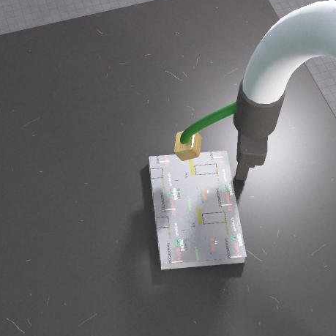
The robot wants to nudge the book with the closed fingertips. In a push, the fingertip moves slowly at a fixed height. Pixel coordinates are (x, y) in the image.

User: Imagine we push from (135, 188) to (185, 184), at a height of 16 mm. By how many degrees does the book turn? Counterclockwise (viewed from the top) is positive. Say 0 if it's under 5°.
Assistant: -24
